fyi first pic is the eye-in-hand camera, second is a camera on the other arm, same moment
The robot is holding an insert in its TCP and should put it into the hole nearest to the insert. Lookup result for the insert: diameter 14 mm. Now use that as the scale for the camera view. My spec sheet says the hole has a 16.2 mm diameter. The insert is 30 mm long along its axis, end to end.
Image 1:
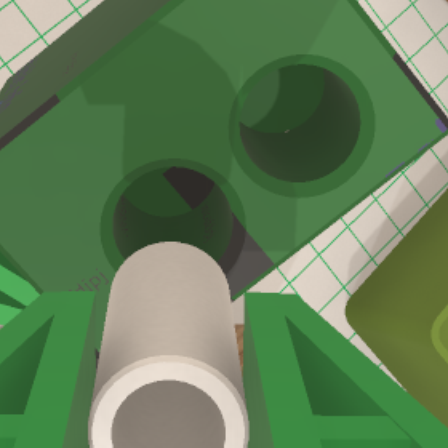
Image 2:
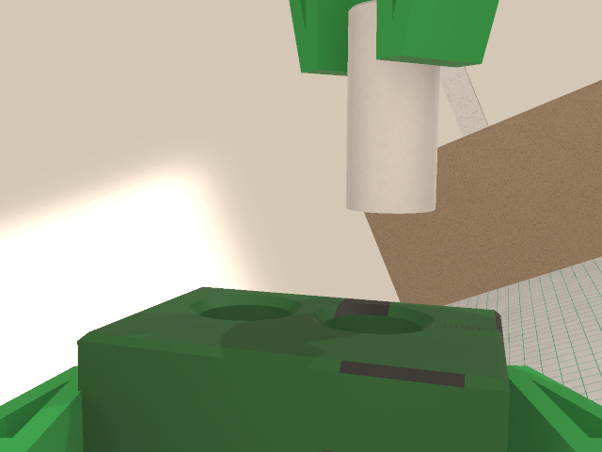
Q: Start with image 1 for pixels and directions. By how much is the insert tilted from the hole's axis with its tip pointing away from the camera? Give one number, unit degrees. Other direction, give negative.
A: 3
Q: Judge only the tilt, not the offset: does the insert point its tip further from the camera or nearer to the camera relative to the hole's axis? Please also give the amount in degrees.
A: further, 3°
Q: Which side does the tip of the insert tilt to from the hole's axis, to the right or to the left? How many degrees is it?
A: right, 2°
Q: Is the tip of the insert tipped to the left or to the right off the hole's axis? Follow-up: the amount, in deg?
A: right, 2°
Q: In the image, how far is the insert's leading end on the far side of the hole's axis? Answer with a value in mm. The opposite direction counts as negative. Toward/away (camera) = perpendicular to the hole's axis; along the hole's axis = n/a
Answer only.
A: 2.0
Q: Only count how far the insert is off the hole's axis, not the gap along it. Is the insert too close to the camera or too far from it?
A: Too far
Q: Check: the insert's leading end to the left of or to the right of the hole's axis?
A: left
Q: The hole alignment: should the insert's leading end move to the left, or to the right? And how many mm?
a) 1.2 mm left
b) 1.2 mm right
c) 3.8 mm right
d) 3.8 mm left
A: b
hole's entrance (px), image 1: (173, 228)
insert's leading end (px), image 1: (169, 299)
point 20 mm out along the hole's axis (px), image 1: (179, 290)
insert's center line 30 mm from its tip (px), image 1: (168, 432)
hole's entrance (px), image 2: (372, 317)
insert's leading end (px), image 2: (390, 208)
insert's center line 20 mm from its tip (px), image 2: (393, 78)
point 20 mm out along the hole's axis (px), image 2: (376, 192)
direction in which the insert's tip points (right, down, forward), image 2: [0.00, 0.99, 0.15]
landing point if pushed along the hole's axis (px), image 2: (387, 317)
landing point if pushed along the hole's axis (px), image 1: (165, 244)
